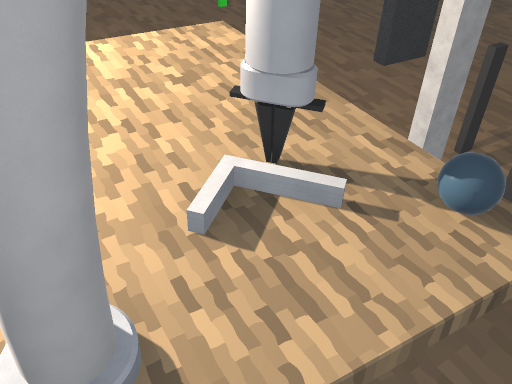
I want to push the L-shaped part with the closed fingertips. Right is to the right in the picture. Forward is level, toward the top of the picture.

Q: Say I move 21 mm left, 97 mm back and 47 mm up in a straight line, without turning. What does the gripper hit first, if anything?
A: The L-shaped part
